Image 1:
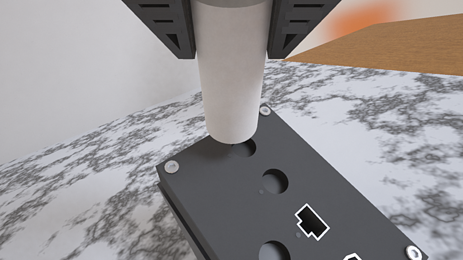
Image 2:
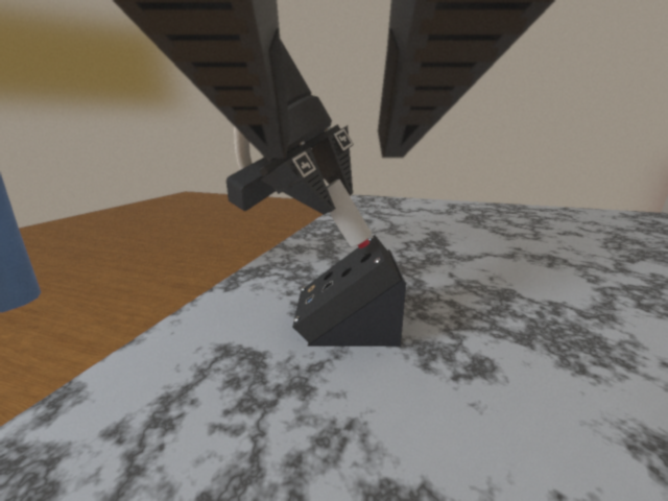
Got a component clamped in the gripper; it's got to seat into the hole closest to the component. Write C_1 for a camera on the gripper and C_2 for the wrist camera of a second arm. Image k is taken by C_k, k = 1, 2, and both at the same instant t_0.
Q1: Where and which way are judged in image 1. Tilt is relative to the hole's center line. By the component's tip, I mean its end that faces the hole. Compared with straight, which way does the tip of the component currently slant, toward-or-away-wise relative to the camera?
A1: Toward the camera
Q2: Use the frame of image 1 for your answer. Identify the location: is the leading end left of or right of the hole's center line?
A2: Left
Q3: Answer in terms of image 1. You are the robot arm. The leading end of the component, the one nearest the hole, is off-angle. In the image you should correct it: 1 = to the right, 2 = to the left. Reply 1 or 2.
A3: 2
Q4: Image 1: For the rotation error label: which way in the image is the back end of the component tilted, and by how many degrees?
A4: Left, 7°
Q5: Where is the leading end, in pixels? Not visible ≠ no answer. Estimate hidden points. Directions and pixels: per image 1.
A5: (231, 132)
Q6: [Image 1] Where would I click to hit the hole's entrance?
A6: (243, 146)
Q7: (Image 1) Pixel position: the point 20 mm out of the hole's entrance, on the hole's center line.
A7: (250, 122)
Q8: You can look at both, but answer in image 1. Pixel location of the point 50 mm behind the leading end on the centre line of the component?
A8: (231, 31)
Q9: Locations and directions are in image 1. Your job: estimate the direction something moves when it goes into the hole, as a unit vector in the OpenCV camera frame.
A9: [-0.11, 0.57, 0.82]
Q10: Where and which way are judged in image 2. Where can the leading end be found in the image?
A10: (364, 245)
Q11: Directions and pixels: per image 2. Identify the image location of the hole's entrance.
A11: (365, 257)
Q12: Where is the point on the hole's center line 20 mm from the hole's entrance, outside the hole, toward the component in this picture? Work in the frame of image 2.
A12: (352, 241)
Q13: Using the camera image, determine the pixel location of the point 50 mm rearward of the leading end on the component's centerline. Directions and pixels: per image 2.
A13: (335, 198)
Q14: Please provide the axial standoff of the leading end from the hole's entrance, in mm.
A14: 9.2 mm
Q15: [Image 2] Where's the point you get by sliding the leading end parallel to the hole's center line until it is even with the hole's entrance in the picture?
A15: (370, 252)
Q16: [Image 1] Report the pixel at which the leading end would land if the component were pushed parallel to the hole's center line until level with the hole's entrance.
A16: (229, 143)
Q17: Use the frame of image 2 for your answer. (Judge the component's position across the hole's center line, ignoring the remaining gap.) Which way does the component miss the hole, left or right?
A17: right
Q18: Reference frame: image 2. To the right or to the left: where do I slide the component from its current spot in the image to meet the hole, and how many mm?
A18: To the left, 6.4 mm
